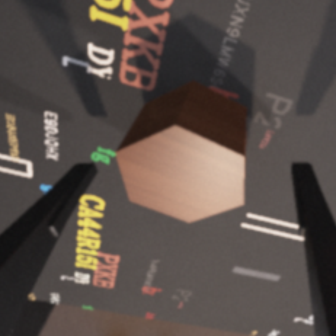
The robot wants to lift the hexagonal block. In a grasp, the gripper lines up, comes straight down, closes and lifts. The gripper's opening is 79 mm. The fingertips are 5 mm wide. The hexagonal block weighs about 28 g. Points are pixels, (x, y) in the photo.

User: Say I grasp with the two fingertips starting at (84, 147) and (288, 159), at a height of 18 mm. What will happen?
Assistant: It's held firmly, and lifts cleanly.
